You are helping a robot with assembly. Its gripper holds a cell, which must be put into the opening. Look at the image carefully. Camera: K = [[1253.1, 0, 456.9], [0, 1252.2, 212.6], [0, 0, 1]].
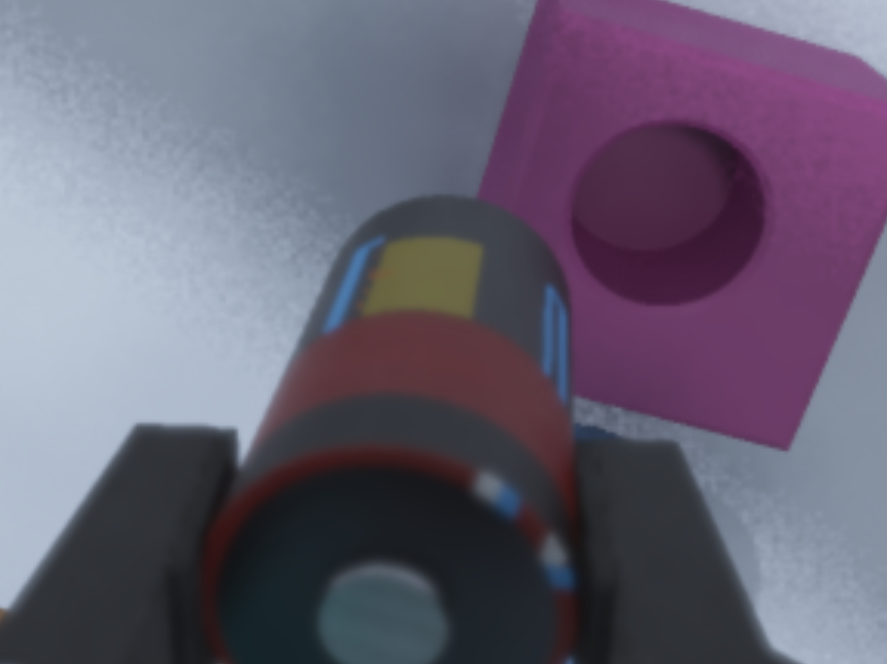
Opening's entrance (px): (669, 220)
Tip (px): (447, 309)
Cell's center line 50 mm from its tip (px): (384, 614)
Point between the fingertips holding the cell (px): (405, 510)
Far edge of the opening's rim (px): (683, 307)
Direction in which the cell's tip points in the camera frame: [0.08, -0.34, 0.94]
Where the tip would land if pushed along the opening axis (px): (454, 188)
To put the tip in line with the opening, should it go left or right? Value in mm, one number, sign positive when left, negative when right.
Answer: -27.7
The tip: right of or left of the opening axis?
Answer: Left
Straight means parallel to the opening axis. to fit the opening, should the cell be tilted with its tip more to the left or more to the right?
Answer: left
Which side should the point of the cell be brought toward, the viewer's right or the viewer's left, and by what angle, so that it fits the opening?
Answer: The viewer's left, 4°
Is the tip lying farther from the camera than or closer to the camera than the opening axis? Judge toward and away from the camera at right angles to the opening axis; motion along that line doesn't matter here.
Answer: Closer
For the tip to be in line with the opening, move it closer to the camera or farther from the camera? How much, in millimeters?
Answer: Farther, 10.3 mm
